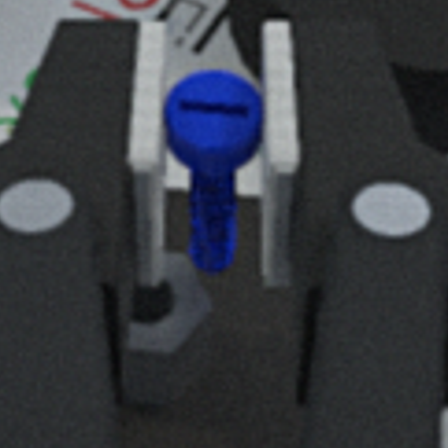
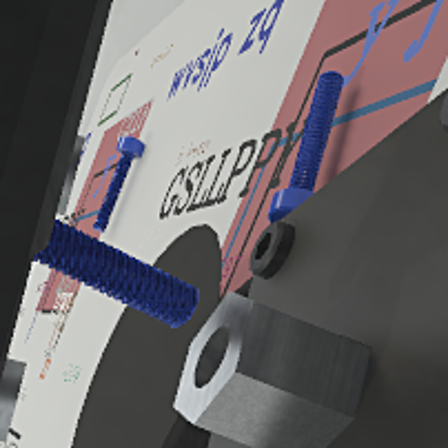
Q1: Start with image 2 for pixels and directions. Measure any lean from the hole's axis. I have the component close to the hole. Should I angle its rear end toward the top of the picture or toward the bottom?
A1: Bottom
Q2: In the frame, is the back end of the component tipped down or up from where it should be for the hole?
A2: up
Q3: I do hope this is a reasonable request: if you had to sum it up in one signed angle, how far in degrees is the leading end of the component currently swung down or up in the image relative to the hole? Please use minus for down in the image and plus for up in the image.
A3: -4°
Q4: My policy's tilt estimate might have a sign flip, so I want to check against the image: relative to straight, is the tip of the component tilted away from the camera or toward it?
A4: The tip is tilted away from the camera.
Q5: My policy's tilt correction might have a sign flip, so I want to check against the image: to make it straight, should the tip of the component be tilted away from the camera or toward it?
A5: The tip should be tilted toward the camera.
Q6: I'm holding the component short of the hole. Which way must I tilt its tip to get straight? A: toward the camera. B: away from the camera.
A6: A
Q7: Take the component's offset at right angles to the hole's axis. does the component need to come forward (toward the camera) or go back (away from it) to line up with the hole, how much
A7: forward, 6 mm
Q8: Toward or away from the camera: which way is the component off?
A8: Away from the camera
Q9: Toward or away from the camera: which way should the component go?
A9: Toward the camera
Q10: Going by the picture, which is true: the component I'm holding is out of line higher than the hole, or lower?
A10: higher
